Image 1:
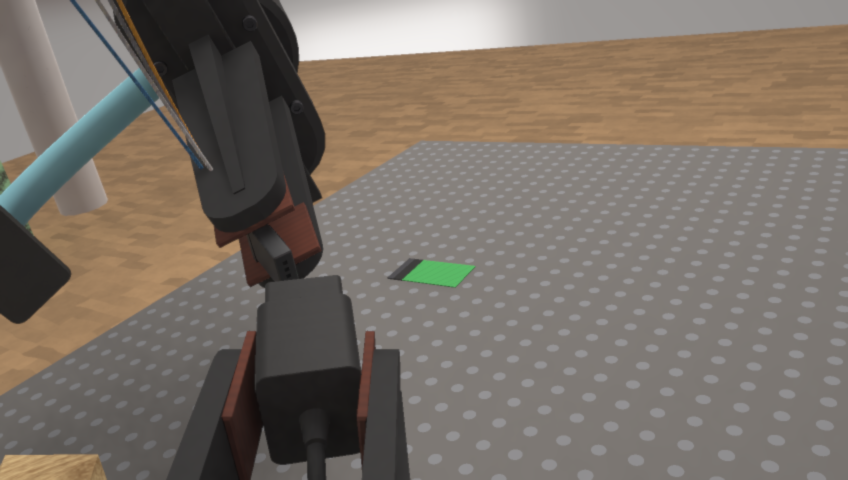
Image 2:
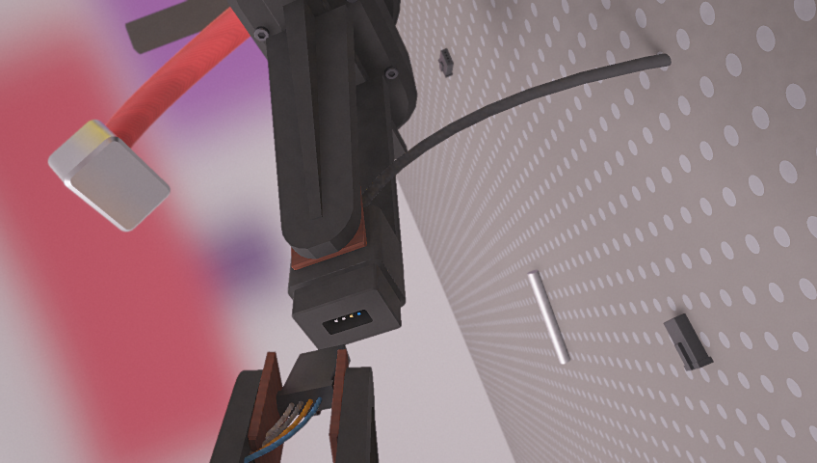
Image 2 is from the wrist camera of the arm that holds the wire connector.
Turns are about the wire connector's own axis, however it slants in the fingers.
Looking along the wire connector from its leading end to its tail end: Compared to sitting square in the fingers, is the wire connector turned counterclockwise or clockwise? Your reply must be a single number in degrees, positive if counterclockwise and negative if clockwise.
-14

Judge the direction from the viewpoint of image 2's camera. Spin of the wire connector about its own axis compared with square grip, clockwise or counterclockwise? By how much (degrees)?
14° counterclockwise

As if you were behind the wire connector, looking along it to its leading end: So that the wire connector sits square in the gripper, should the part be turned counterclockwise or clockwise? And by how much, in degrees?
14° clockwise
